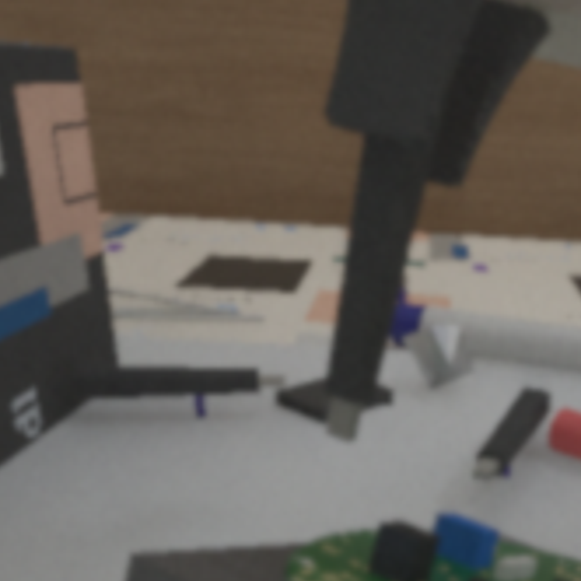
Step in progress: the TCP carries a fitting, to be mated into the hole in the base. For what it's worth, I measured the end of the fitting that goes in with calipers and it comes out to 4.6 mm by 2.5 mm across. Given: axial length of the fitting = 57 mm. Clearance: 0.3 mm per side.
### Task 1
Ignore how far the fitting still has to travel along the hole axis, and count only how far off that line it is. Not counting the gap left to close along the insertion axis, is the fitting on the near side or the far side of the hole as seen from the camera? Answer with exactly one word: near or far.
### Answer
far
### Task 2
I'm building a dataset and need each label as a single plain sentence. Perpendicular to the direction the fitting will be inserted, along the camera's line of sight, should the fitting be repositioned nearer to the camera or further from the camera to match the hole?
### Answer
It should be repositioned nearer to the camera.
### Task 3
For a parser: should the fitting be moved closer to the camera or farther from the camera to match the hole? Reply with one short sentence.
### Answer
It should be moved closer to the camera.
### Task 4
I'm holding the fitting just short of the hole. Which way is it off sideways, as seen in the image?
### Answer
Left.
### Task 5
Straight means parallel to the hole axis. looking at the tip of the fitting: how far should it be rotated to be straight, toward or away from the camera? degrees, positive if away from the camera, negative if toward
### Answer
-11°
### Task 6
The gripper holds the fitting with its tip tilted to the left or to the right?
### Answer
The tip is tilted to the right.
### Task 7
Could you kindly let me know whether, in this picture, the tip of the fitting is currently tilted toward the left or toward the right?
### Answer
The tip is tilted toward the right.
